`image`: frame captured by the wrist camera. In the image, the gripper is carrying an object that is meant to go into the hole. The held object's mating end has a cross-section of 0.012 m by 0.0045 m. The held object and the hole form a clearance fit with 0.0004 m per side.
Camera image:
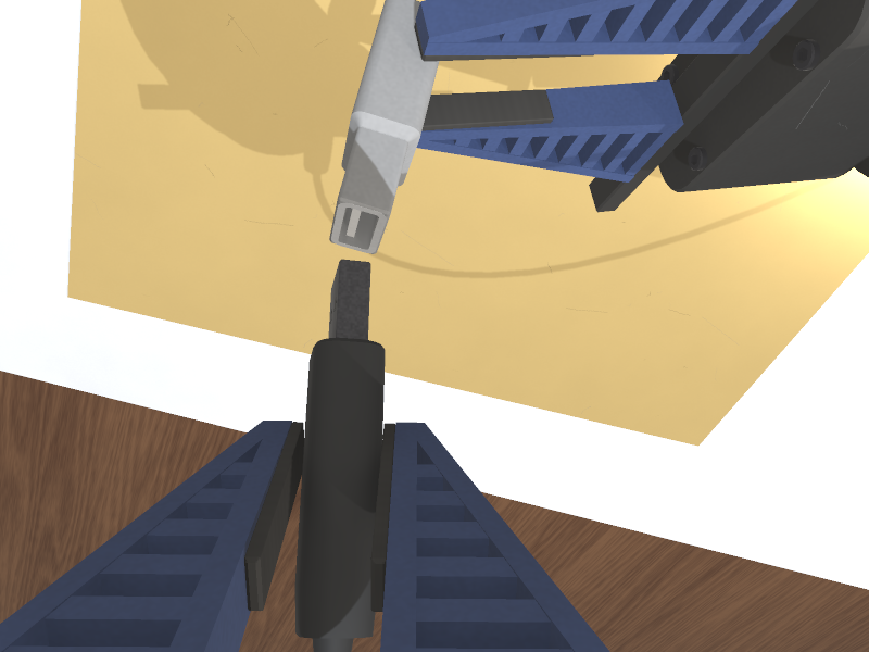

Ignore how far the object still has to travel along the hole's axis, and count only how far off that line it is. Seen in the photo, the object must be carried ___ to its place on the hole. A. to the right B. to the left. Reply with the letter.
B

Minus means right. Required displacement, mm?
0.8 mm

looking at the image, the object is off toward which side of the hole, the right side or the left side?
the right side

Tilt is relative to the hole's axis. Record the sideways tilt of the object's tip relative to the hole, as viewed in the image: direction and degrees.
Left, 11°

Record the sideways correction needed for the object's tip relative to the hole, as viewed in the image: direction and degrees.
Right, 11°

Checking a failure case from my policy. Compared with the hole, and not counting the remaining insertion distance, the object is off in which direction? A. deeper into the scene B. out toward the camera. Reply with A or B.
B

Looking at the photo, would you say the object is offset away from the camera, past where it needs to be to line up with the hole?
No

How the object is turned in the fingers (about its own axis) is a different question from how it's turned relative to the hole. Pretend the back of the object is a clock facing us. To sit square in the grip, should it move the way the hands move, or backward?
It should move backward, 12°.

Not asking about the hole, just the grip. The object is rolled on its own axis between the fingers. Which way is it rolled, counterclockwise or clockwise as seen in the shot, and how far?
Clockwise, 12°

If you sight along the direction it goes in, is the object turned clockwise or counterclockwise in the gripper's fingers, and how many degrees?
Clockwise, 12 degrees
